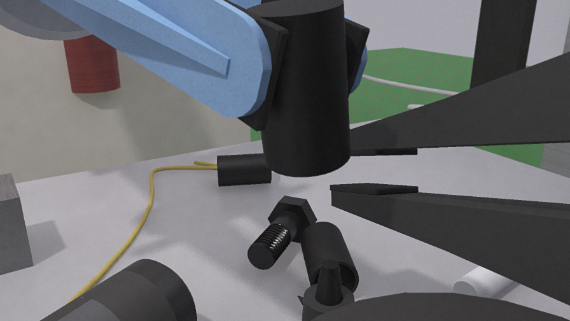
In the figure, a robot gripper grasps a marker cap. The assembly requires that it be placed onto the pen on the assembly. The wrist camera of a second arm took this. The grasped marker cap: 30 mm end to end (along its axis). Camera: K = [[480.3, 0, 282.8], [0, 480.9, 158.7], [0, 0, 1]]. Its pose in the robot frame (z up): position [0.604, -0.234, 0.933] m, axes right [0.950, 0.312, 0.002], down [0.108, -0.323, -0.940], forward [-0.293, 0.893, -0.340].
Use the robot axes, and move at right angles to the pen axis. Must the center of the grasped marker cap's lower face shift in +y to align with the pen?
Yes
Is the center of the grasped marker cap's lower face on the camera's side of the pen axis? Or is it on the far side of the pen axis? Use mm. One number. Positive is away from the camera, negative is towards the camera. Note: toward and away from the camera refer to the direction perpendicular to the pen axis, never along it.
-4.9
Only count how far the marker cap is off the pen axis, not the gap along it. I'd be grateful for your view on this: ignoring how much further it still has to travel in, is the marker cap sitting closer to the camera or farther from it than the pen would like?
closer
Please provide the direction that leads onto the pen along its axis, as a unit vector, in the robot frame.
[0.00, 0.00, -1.00]
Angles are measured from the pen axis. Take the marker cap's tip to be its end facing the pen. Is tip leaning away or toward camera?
away
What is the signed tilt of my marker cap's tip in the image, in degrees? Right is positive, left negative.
5.5°
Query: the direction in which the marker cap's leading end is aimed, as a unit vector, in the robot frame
[0.06, 0.15, -0.99]
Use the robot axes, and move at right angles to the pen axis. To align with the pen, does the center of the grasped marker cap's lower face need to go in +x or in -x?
+x
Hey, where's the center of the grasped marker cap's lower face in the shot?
[307, 156]
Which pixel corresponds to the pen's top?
[330, 264]
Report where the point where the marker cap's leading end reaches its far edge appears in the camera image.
[308, 138]
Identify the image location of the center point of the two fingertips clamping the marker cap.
[317, 78]
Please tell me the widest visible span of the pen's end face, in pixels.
17
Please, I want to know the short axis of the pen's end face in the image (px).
9
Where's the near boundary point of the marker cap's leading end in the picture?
[306, 178]
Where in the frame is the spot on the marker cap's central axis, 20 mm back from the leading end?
[298, 62]
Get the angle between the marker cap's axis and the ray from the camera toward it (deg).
63.3
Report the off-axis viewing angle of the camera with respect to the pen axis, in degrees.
58.0
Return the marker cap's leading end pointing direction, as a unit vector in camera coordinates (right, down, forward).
[0.10, 0.89, 0.45]
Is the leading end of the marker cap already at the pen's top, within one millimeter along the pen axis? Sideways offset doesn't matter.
No
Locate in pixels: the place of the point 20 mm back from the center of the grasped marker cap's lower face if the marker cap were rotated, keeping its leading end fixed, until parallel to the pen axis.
[309, 58]
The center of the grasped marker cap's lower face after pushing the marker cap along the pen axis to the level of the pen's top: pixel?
[305, 274]
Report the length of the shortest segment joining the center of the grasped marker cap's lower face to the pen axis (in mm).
7.5
